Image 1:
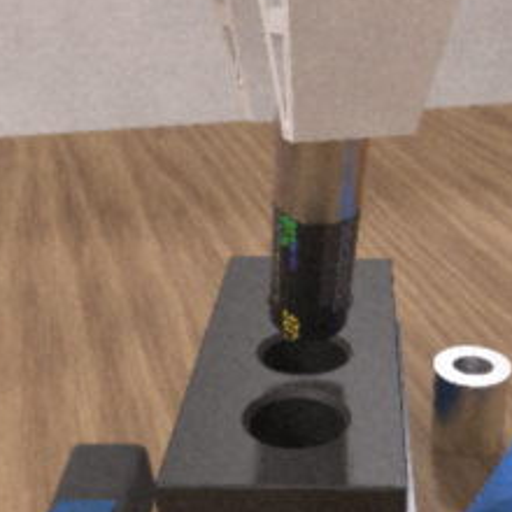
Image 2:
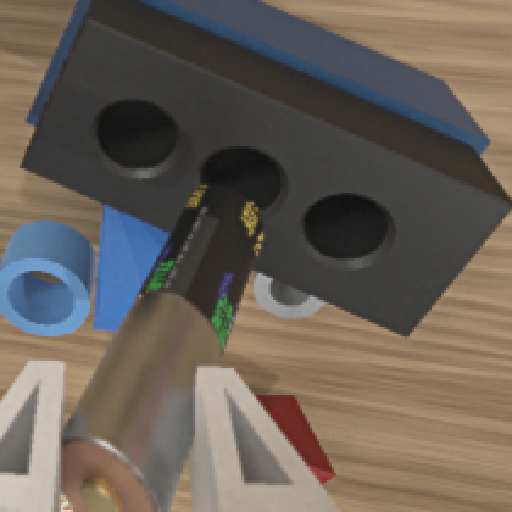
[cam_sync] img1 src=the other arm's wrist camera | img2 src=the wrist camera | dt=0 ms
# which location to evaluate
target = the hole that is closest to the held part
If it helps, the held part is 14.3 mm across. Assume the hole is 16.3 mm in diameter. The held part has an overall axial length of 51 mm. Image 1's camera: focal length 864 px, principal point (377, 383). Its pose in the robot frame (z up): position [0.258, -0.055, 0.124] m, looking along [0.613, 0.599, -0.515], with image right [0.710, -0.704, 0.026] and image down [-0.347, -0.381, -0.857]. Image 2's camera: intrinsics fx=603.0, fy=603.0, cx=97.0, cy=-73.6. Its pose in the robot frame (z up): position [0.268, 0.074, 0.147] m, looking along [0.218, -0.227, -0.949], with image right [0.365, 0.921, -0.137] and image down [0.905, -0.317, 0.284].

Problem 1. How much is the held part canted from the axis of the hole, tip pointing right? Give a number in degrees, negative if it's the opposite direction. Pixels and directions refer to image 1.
-3.8

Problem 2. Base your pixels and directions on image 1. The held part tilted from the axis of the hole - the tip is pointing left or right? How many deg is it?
left, 3.8 degrees

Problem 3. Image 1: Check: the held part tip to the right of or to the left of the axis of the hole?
right

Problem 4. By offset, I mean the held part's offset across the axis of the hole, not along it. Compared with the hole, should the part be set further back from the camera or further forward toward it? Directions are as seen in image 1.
Further back

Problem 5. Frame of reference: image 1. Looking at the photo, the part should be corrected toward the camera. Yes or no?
No

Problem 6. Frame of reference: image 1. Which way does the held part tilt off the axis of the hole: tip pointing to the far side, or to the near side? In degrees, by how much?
far side, 19.4 degrees

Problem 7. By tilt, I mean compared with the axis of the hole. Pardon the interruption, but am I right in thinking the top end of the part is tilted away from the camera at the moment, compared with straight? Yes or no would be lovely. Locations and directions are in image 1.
No
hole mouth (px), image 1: (304, 351)
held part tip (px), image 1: (308, 314)
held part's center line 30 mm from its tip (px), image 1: (319, 180)
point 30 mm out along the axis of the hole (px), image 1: (301, 200)
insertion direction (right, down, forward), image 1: [-0.03, 0.86, 0.52]
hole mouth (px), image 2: (240, 185)
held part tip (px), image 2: (225, 218)
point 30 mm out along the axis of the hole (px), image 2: (258, 321)
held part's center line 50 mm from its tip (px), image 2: (103, 493)
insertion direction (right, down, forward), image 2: [0.14, -0.28, 0.95]
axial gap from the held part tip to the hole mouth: 9.6 mm
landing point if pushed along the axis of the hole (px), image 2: (222, 182)
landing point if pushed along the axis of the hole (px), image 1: (309, 360)

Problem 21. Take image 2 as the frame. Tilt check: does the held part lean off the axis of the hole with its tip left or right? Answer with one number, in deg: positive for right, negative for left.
19.0

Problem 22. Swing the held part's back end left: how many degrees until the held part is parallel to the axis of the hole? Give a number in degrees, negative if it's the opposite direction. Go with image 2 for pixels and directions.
-19.0
